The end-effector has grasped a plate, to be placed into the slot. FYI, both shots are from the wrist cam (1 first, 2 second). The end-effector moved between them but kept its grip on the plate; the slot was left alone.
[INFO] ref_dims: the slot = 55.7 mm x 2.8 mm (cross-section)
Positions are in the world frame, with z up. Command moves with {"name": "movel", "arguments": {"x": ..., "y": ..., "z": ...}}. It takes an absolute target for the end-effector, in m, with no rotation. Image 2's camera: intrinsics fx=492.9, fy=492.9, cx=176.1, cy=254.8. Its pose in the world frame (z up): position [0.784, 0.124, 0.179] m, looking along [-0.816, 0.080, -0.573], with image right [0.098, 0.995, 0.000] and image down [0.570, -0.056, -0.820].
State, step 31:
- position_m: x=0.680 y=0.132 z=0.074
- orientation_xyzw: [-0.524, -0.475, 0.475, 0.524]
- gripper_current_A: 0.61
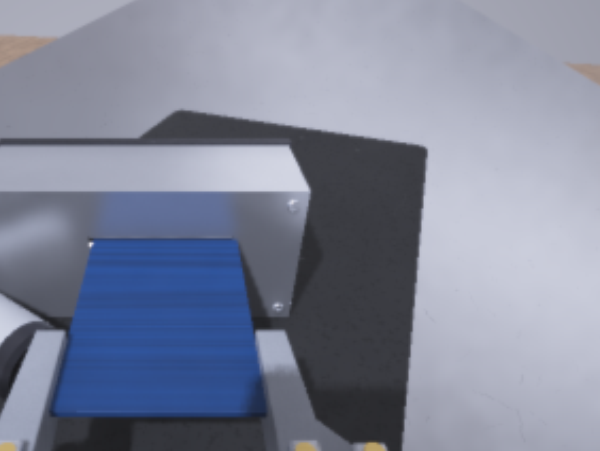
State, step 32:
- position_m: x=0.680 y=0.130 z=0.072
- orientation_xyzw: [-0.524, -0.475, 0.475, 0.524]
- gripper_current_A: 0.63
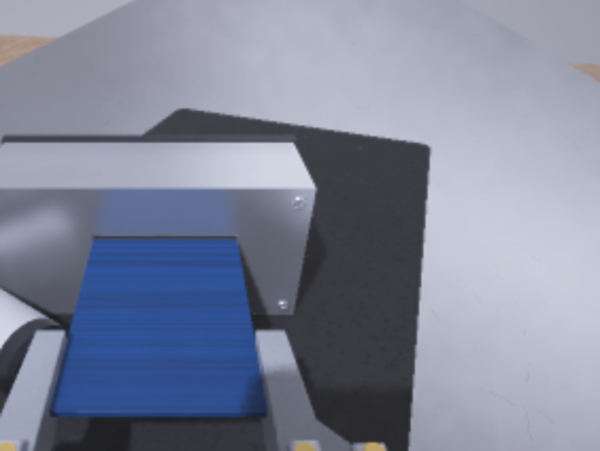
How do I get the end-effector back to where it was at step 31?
{"name": "movel", "arguments": {"x": 0.680, "y": 0.132, "z": 0.074}}
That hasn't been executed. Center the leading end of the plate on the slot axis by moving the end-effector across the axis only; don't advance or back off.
{"name": "movel", "arguments": {"x": 0.680, "y": 0.130, "z": 0.072}}
